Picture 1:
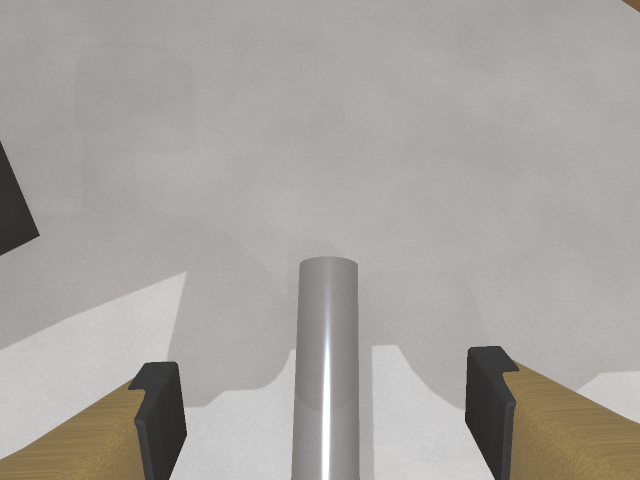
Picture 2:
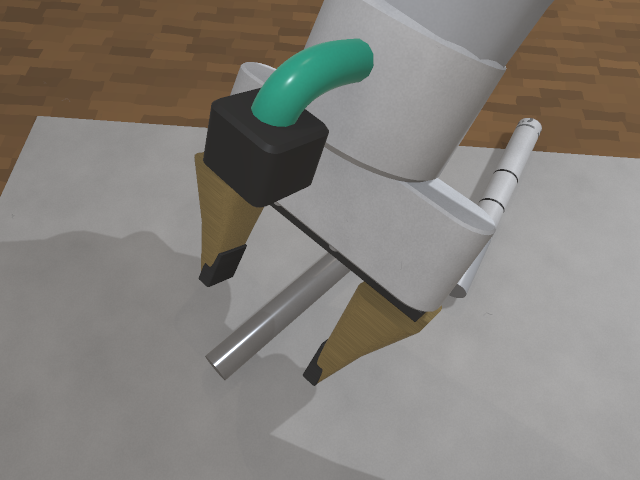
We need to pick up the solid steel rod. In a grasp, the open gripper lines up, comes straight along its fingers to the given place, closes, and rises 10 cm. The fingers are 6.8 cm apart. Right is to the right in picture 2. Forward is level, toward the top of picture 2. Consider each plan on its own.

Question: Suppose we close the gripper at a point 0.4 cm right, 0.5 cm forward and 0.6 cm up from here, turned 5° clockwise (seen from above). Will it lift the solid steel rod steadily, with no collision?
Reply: No.

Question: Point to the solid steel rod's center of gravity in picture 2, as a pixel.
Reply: (297, 297)

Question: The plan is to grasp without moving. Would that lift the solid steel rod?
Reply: Yes

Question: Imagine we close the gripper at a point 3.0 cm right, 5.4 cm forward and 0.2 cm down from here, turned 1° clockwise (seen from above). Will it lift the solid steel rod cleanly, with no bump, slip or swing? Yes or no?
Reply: Yes

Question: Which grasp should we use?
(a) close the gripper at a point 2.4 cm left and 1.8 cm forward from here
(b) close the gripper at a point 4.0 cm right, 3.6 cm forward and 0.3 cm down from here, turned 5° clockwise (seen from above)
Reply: (b)

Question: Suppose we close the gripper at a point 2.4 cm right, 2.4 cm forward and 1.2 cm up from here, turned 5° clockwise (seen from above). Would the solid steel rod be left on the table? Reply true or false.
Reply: true

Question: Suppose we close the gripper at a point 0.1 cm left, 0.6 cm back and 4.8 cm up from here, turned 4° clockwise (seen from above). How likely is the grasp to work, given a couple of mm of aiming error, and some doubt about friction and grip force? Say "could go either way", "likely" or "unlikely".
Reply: unlikely
